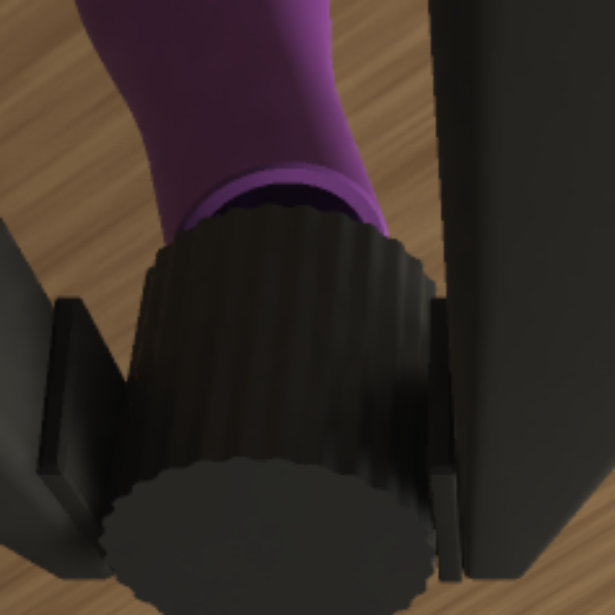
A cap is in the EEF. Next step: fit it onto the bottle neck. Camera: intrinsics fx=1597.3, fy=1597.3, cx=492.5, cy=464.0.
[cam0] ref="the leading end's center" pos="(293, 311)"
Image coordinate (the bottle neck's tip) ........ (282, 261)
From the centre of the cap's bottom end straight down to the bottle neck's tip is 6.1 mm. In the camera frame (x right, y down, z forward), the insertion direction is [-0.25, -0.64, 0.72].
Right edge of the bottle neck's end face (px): (388, 232)
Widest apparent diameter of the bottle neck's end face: 221 px
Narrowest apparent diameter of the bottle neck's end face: 183 px
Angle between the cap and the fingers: 74°
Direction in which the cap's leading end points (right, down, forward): [0.00, -0.80, 0.59]
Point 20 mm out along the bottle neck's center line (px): (329, 425)
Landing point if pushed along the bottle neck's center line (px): (280, 266)

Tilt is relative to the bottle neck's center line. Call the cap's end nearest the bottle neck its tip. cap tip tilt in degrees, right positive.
16

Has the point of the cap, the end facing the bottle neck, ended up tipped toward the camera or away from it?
Toward the camera

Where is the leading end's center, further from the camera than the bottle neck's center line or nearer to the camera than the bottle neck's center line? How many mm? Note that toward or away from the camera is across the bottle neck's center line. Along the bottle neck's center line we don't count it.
0 mm
